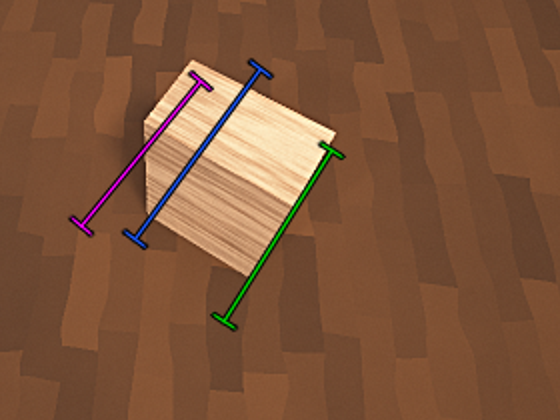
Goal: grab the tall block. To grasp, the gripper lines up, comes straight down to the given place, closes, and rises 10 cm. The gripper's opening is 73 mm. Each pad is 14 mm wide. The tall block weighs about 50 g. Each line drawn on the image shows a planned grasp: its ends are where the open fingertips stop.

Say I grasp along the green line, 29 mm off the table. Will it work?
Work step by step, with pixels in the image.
Open fingertips: (224, 321) and (331, 150)
Way in: clear.
The fingers overlap it by 43 mm from their tips.
Width at the pads: 25 mm
Once gripped, the pads press on it head-on.
Weight: about 50 g
Center of mass: (223, 181), 22 mm horizontally from the middle of where it's gripped
The pads can hold that.
Answer: Yes.
